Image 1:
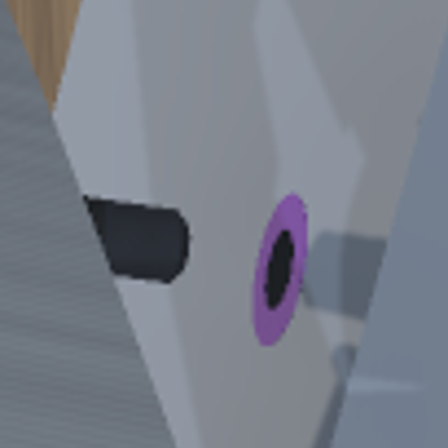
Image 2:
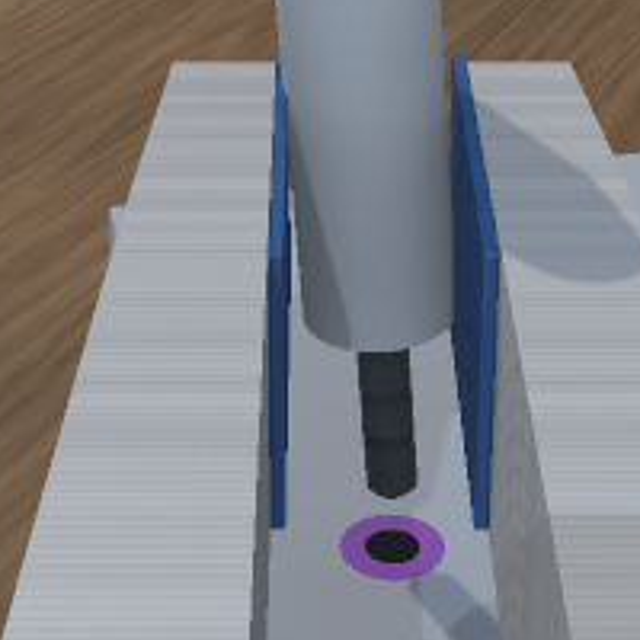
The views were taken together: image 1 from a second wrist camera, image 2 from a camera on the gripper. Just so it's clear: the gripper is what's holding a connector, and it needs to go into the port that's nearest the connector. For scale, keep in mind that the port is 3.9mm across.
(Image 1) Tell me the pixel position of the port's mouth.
[279, 269]
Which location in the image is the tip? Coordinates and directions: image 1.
[182, 248]
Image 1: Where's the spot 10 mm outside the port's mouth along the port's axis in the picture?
[76, 224]
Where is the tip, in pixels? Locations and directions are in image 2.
[392, 487]
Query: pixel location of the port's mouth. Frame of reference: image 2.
[392, 546]
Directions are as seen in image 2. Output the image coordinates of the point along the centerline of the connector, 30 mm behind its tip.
[364, 89]
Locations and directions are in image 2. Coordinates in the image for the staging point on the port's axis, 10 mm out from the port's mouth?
[394, 422]
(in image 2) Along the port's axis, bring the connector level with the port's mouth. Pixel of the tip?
[391, 546]
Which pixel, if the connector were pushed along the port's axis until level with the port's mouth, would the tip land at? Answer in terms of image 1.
[279, 269]
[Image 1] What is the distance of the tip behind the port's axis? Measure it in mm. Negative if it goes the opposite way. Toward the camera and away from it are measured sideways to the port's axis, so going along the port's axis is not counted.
+0.1
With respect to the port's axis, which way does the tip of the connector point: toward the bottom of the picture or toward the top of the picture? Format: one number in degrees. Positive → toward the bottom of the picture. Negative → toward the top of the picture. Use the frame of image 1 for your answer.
-4
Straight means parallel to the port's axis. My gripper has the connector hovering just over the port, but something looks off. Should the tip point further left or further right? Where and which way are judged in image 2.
Further left.
